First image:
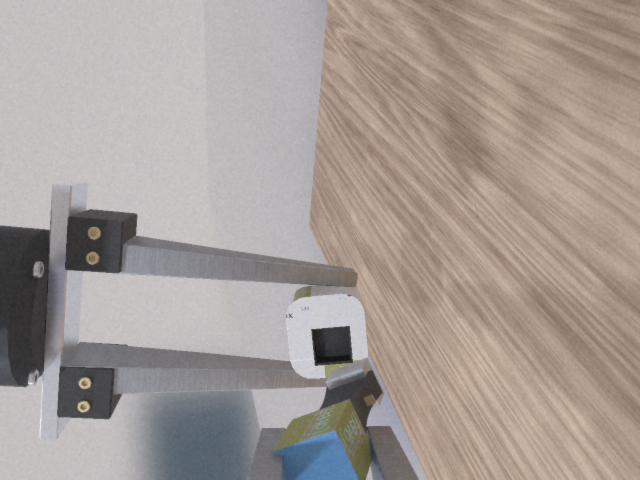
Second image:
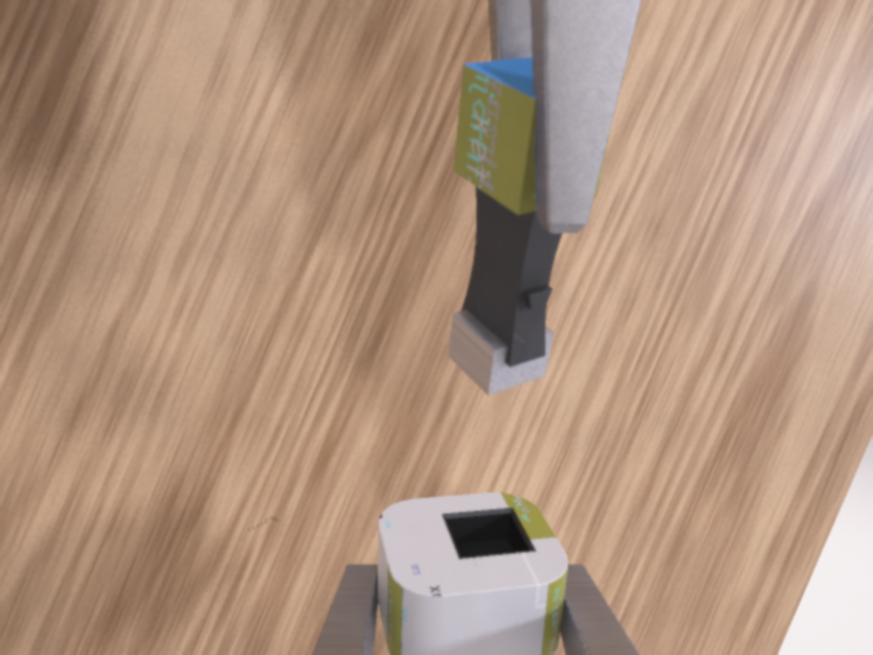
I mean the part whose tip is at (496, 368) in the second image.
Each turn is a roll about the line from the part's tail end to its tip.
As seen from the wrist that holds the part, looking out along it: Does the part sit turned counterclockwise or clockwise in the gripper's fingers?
Counterclockwise
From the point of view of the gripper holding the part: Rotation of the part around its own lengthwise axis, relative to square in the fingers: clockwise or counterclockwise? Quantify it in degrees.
Counterclockwise, 26°
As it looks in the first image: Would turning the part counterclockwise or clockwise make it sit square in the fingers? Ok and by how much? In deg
Clockwise, 26°
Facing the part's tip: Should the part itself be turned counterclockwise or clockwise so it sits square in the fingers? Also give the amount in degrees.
Counterclockwise, 26°
